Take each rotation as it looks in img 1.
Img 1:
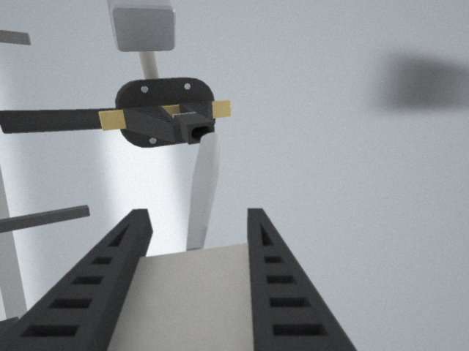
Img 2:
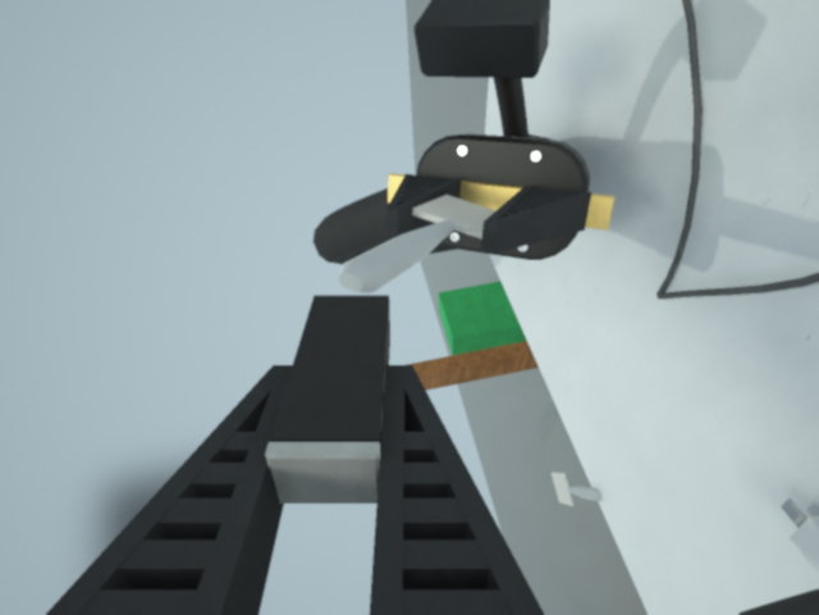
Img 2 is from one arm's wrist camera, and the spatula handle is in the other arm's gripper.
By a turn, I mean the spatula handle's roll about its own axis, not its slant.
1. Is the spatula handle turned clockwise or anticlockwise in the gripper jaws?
Anticlockwise
